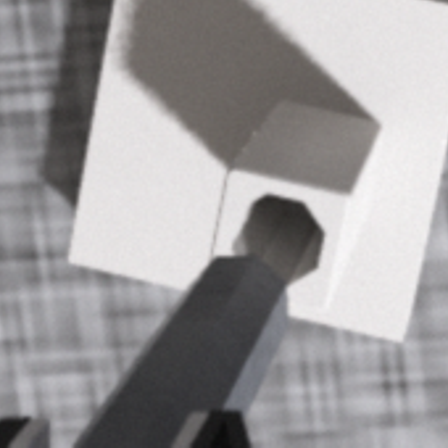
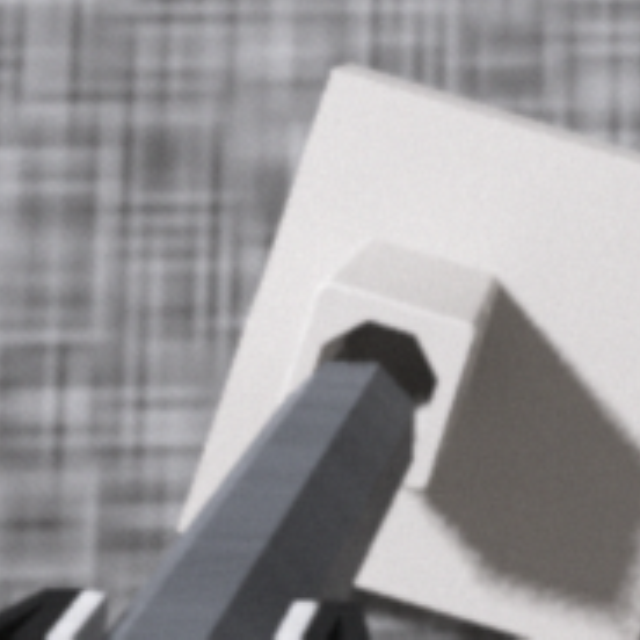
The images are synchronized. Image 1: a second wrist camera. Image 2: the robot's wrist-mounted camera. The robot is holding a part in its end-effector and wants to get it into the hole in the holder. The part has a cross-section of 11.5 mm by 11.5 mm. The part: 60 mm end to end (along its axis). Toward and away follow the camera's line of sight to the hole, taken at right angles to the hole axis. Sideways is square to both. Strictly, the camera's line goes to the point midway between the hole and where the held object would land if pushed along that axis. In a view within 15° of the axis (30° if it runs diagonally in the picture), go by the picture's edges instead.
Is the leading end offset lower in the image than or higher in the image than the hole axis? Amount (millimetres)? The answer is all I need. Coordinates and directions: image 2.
0.5 mm higher
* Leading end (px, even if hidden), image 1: (239, 303)
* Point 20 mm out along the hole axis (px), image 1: (228, 326)
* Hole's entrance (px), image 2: (372, 386)
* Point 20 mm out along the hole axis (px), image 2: (330, 453)
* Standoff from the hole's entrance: 14.4 mm
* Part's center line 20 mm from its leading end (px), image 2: (282, 538)
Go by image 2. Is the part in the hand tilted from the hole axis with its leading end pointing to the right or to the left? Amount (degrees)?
4° right
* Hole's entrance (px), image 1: (277, 240)
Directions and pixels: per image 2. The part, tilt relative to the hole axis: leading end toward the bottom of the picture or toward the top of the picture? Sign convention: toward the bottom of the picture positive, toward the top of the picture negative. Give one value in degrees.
-6
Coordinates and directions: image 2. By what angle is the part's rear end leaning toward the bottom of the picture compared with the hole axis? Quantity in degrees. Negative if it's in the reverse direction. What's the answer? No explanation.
6
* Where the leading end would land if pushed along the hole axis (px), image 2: (378, 381)
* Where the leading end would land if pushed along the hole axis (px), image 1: (273, 244)
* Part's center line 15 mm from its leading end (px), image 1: (202, 366)
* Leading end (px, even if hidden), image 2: (350, 427)
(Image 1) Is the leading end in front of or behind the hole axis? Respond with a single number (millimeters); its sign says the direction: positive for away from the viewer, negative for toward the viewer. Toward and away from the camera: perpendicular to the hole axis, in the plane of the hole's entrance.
0.7
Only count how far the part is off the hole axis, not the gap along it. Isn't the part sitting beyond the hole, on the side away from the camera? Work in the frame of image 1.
Yes
